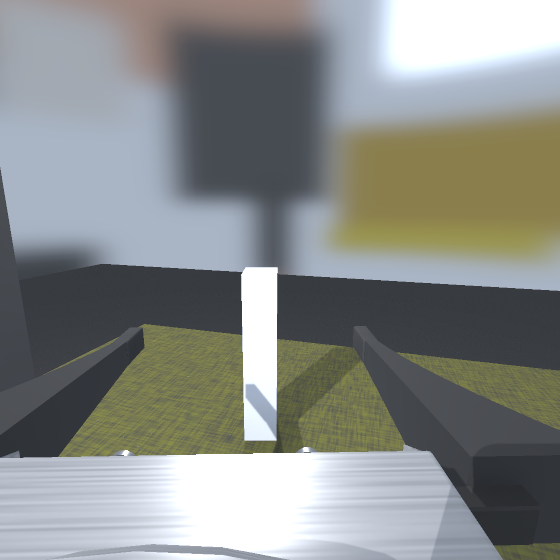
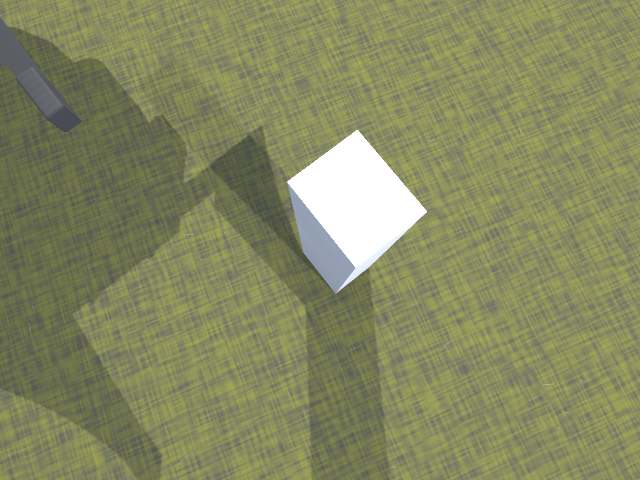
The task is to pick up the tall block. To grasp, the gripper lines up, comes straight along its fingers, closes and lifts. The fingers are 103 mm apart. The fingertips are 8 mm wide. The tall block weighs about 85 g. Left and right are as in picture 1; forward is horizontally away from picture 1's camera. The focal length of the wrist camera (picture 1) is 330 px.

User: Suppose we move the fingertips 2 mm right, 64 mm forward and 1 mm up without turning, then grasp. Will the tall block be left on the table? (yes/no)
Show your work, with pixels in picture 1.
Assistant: Open fingertips: (185, 300) and (336, 299)
Their height above the table: 112 mm
Way in: clear.
Between the pads: nothing. They close 3 mm short of it.
Answer: yes
